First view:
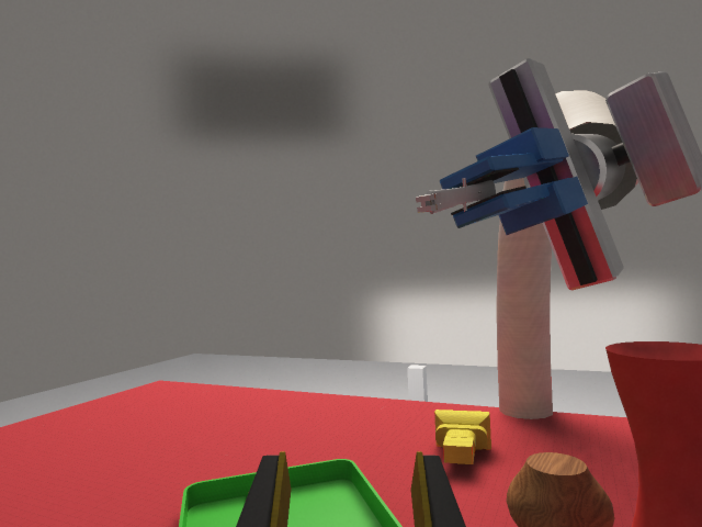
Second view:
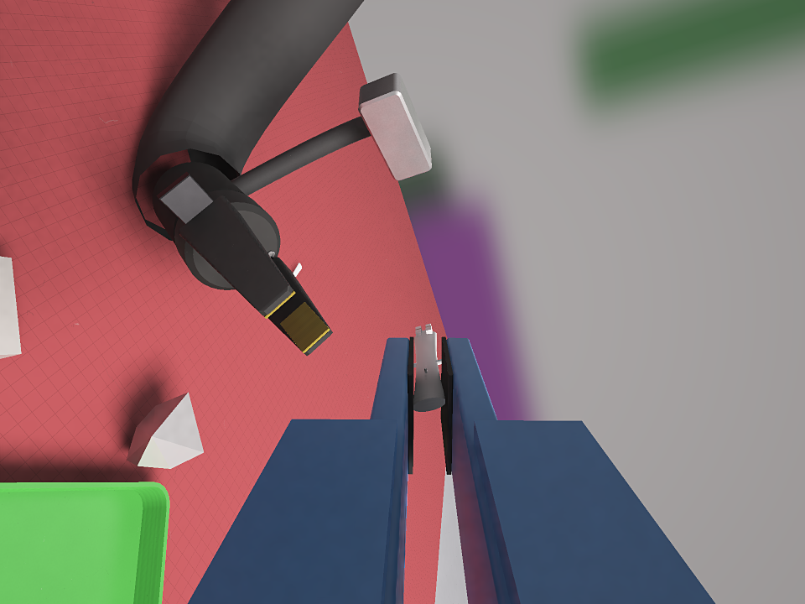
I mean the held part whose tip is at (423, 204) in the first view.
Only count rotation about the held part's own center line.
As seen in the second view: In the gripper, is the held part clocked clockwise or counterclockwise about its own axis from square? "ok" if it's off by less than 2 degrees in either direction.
counterclockwise
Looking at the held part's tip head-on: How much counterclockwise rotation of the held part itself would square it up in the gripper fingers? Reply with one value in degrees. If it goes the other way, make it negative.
+14.6
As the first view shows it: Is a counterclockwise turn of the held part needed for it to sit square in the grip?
yes
